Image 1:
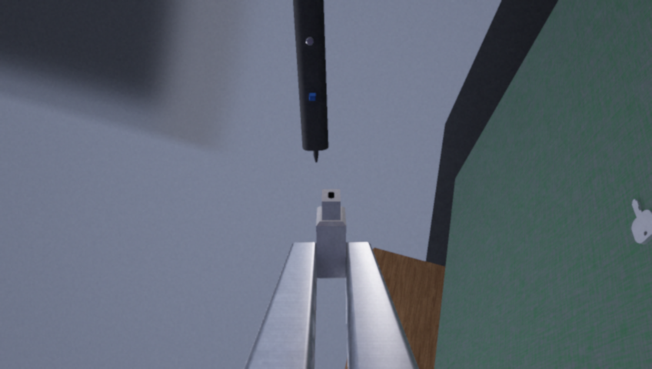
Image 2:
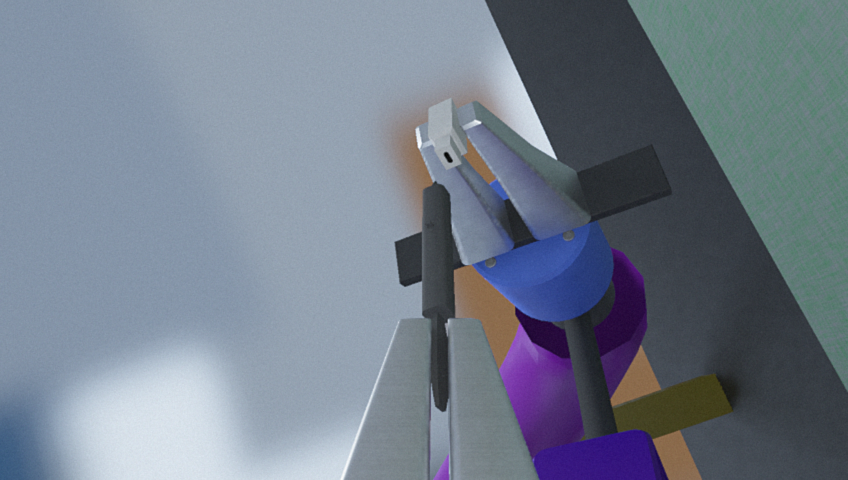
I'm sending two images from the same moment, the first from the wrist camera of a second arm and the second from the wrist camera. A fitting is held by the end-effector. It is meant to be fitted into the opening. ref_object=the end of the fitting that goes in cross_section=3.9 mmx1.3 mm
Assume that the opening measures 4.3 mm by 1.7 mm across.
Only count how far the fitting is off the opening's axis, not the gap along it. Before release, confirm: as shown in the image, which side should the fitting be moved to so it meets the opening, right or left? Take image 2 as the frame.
Right
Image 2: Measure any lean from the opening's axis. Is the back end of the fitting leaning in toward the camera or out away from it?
away
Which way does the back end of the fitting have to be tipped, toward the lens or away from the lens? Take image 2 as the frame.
Toward the lens
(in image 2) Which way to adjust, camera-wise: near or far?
Near.
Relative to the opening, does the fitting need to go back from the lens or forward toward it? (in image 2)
Forward toward the lens, 1.7 mm.
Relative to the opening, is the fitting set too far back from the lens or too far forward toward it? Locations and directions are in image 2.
Too far back from the lens, 1.7 mm.
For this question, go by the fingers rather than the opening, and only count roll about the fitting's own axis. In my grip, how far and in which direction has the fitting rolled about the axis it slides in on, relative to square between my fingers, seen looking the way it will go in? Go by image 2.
27.8° counterclockwise
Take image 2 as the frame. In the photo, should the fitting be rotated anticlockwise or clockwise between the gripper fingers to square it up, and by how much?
It should be rotated 27.8° clockwise between the fingers.
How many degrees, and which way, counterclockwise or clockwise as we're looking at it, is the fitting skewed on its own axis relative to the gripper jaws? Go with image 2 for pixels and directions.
27.8 degrees counterclockwise
